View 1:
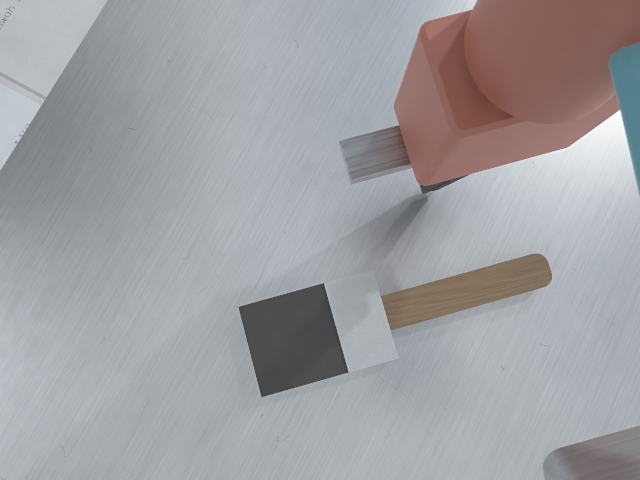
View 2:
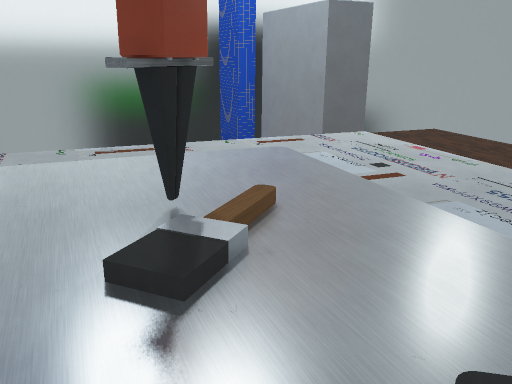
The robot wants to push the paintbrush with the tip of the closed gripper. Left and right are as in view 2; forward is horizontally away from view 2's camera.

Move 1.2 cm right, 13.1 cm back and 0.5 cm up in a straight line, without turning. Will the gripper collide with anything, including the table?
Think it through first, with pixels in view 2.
Path of the gripper's tip: (173, 198) to (149, 274)
Height above the table: 0.6 cm to 1.1 cm
After 6.6 cm, a finger hits the paintbrush at (171, 219).
Answer: Yes.
